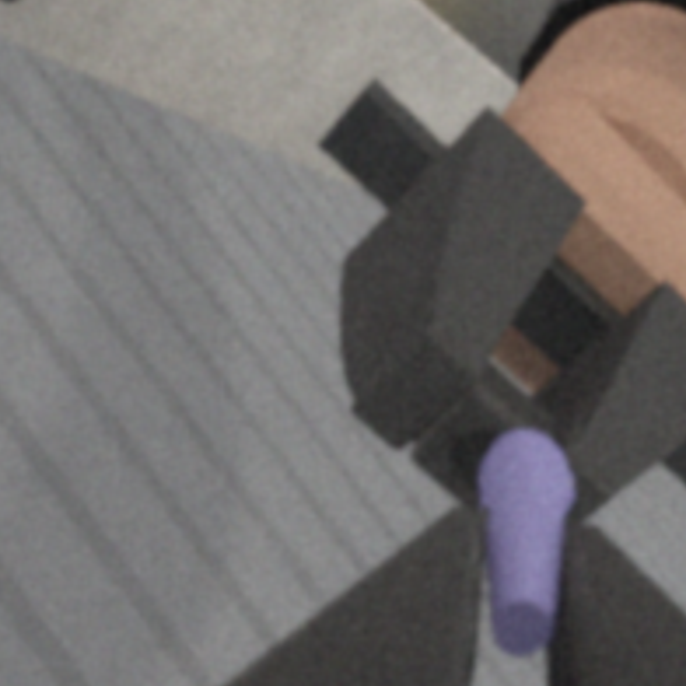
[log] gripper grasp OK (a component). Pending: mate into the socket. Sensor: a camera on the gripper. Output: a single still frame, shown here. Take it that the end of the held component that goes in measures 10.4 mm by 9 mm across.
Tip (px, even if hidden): [524, 463]
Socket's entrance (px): [483, 464]
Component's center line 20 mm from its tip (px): [523, 524]
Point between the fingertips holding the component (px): [517, 565]
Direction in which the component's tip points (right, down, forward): [-0.06, -0.32, 0.94]
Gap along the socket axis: 14 mm
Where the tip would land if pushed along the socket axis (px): [524, 428]
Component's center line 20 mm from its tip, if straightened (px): [523, 524]
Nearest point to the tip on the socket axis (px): [479, 501]
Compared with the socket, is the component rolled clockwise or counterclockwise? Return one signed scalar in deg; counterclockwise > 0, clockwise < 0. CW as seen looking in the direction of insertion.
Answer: 19
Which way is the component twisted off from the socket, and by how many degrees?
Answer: Counterclockwise, 19°
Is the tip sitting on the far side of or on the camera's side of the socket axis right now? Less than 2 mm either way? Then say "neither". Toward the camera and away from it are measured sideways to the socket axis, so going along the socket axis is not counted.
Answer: Camera's side
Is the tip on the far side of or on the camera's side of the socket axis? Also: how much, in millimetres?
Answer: 5 mm to the camera's side
